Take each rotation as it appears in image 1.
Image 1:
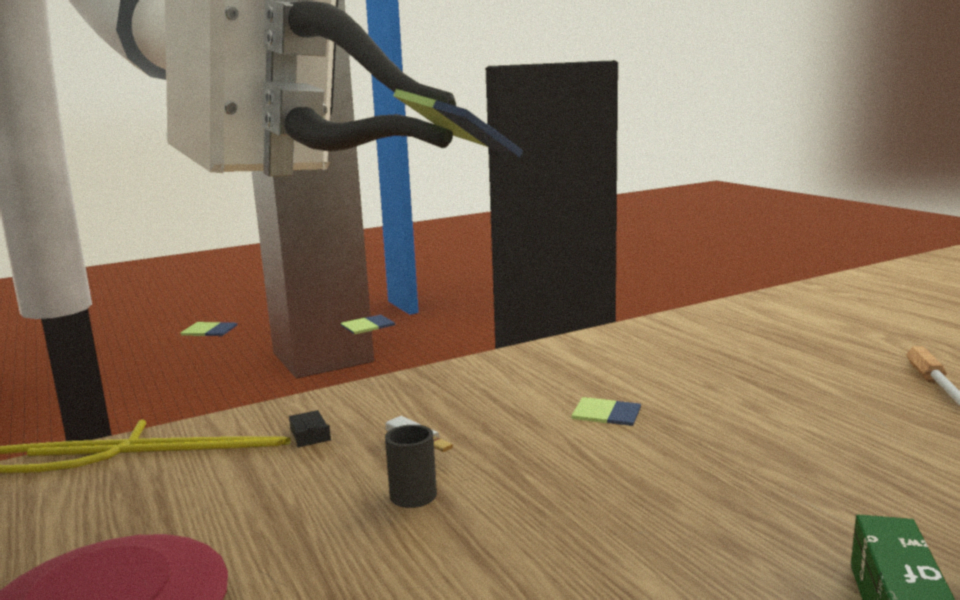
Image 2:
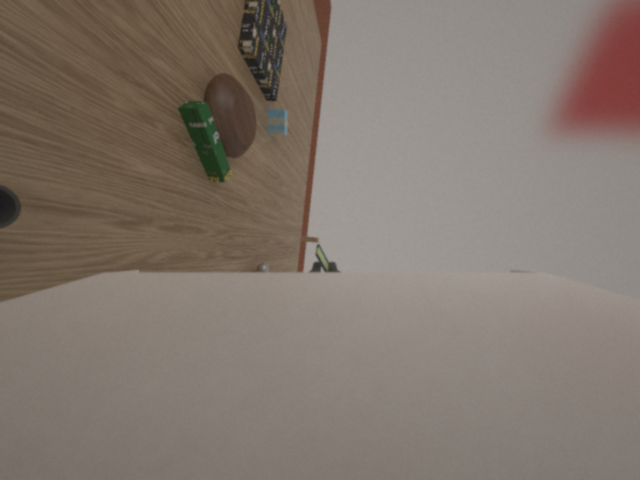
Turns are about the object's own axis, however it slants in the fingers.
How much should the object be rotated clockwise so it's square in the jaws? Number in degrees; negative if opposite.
-27.4
